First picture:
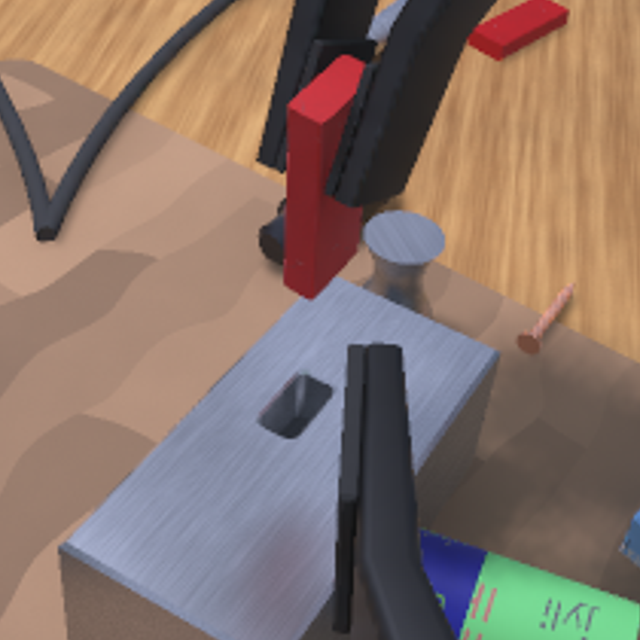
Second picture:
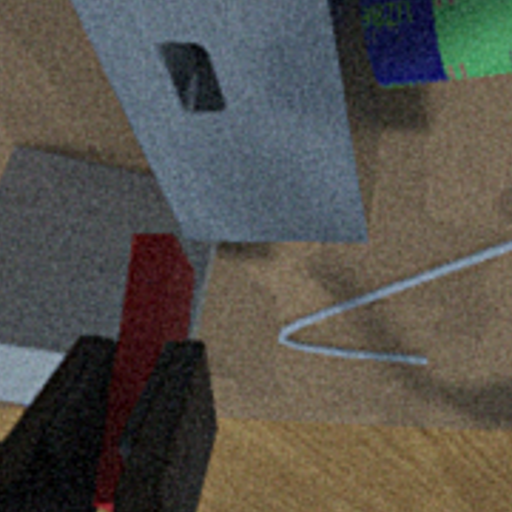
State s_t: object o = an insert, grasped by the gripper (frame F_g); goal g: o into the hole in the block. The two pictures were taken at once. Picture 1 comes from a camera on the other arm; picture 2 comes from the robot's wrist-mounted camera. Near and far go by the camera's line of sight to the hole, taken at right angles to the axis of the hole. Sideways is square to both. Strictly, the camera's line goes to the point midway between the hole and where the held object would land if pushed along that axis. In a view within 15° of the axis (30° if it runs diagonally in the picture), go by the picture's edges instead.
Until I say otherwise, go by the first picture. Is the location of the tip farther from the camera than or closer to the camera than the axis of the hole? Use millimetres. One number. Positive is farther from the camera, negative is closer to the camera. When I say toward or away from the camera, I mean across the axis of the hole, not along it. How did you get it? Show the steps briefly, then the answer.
The first picture: tip at [321, 266], hole at [297, 403]
The second picture: tip at [165, 254], hole at [193, 81]
Let g be the gap along the axis, d the offset away from the first picture's camera, and s the offset to the right in the first picture
s ≈ 1.9 mm
In the first picture it looks 26.0 mm out along the axis: 0.67 g + 0.74 d = 26.0
In the second picture it looks 30.0 mm out along the axis: 0.72 g - 0.41 d - 0.57 s = 30.0
Solving: g = 41.7 mm, d = -2.6 mm
=> -2.6
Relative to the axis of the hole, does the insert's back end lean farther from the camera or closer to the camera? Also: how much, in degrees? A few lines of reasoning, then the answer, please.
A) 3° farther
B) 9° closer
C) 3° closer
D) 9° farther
If it were straight, the insert would be seen about 49° from end-on
It's seen about 40° from end-on
Its back end leans 49 - 40 = 9° closer to the camera, so its tip points farther from the camera
=> B
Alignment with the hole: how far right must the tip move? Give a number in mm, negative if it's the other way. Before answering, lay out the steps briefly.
Tip at [321, 266], hole at [297, 403]
Gap along the axis ≈ 41.8 mm
Pushed straight in, it lands at [305, 414]
Its miss has a component of 8.8 px right
Scale that way ≈ 4.72 px/mm
Offset = 8.8 / 4.72 = 1.9 mm
=> -1.9
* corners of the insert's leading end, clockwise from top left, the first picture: [330, 232], [360, 249], [311, 302], [281, 284]
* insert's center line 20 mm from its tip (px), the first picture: [326, 194]
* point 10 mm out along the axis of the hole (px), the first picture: [300, 371]
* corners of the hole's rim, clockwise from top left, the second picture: [155, 44], [203, 44], [227, 114], [183, 113]
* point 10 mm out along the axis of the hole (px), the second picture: [183, 116]
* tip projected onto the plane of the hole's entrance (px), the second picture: [210, 87]
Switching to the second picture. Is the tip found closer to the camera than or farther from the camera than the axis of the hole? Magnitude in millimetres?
0.2 mm farther
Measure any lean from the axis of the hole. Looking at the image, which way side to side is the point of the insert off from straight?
Left
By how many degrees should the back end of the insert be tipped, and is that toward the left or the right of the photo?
7°, toward the left.
